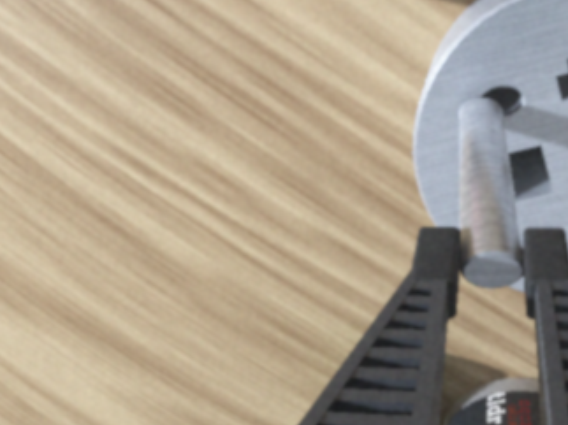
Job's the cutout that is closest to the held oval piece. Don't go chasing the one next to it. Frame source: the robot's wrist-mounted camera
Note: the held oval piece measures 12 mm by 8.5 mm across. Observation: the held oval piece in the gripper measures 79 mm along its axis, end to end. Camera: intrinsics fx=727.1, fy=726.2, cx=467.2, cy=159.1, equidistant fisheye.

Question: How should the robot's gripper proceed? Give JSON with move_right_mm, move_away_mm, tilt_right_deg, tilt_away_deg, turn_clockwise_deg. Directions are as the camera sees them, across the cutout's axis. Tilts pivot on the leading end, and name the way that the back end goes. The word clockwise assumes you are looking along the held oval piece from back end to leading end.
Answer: {"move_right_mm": 5.9, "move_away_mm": -1.6, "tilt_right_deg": -3, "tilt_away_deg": -3, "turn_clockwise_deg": -15}
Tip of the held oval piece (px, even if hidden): (480, 111)
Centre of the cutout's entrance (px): (501, 102)
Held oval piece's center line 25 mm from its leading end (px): (483, 148)
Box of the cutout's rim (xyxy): [479, 87, 523, 118]
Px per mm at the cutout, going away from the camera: 3.3
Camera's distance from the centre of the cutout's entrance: 20.7 cm
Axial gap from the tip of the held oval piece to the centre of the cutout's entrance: 0.3 cm
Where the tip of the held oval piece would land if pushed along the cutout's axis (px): (480, 107)
